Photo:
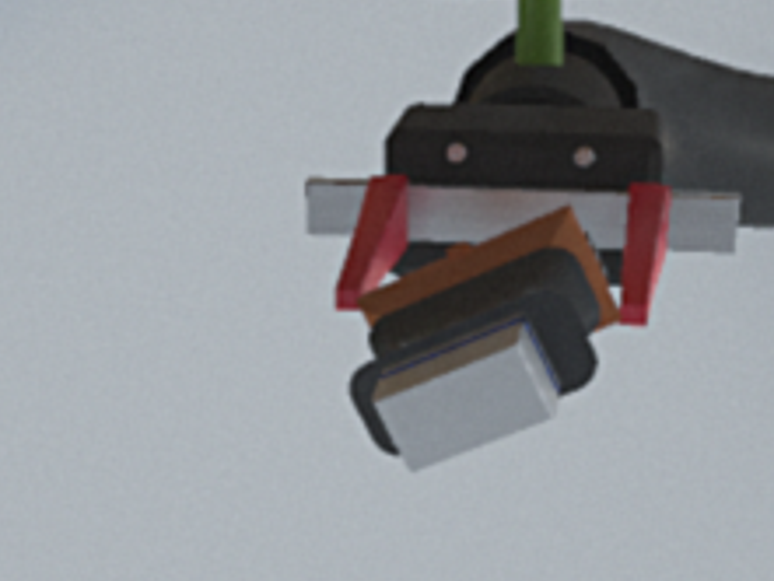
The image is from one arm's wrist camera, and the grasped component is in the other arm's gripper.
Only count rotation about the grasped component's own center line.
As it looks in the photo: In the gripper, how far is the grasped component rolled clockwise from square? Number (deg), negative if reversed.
-27

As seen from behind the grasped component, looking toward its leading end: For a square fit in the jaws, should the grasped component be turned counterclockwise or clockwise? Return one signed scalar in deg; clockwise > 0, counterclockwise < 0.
-27

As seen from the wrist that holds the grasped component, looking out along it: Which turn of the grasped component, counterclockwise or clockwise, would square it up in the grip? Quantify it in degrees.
27 degrees counterclockwise

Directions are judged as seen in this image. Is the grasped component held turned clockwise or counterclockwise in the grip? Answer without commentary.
counterclockwise
